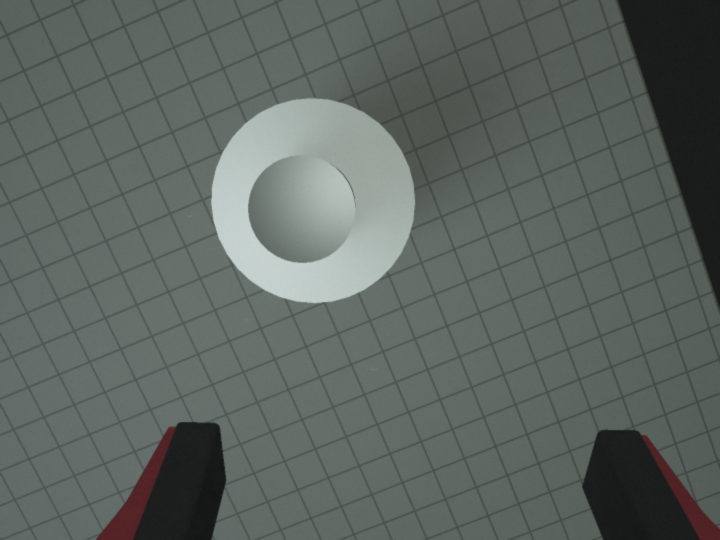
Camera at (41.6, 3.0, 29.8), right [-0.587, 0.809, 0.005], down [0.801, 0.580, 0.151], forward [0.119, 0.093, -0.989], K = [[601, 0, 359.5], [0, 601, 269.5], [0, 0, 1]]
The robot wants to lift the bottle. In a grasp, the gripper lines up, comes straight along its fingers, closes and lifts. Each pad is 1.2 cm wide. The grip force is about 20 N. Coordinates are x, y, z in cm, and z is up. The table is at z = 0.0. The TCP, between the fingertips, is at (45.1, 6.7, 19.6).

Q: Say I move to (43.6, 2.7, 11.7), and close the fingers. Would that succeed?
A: Yes
